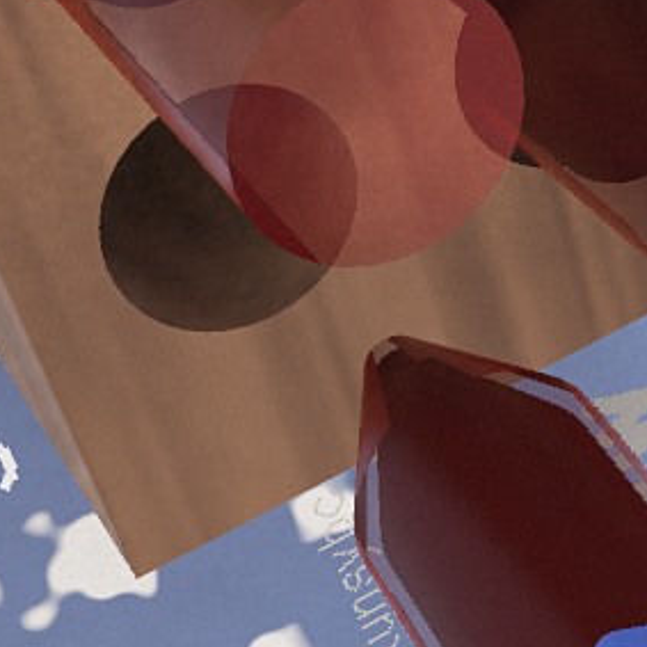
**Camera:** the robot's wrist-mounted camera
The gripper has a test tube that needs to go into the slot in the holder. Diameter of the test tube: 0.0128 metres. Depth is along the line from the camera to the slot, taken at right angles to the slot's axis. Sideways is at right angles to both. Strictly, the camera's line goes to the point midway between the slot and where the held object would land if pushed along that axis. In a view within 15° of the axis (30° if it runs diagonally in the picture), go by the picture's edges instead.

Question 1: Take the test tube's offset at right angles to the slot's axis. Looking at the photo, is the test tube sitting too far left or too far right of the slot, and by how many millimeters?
Too far right, 1 mm

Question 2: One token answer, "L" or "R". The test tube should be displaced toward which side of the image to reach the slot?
L

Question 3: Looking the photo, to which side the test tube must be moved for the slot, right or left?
Left

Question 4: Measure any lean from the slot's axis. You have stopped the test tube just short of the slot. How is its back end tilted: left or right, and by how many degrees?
Left, 4°

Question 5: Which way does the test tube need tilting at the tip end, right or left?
Left

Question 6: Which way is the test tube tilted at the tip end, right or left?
Right
